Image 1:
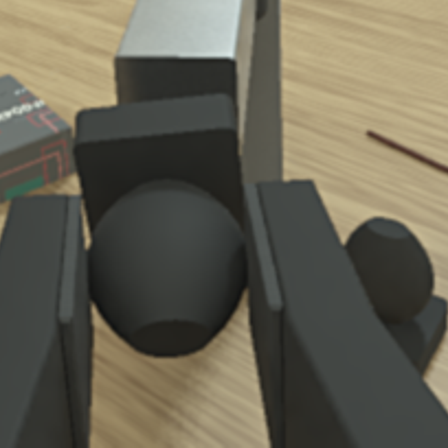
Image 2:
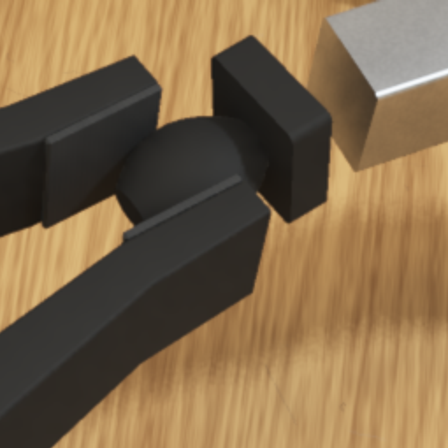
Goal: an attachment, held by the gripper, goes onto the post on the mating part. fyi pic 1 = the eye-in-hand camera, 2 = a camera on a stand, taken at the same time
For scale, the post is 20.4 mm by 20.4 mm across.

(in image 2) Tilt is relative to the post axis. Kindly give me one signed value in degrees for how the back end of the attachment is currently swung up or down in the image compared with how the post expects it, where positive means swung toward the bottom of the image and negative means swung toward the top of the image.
+12°

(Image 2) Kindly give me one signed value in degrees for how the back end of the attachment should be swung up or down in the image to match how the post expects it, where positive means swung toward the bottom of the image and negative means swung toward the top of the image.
-12°

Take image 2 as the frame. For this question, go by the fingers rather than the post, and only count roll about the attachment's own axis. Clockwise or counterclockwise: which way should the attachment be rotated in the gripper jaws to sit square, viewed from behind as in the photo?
Clockwise

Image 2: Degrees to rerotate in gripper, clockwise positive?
+3°

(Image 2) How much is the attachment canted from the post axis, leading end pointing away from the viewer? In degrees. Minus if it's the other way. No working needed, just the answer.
0

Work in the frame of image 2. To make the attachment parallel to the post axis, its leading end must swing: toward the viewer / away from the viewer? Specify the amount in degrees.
0°

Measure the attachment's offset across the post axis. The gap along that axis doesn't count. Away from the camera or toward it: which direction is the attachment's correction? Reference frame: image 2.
Toward the camera.

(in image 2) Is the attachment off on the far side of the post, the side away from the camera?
Yes
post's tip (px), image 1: [177, 110]
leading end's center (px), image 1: [161, 161]
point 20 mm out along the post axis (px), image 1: [161, 181]
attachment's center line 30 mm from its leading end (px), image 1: [169, 313]
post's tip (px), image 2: [339, 96]
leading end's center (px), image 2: [289, 119]
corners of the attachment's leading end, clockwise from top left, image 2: [249, 30], [334, 115], [328, 205], [249, 122]
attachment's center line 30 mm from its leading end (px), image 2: [150, 200]
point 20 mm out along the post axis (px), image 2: [238, 129]
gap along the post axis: 8.3 mm
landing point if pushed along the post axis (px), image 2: [330, 105]
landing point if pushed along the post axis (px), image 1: [167, 133]

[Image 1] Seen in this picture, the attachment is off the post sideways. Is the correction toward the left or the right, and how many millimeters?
Toward the right, 0.7 mm

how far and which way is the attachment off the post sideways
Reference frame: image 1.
0.7 mm left
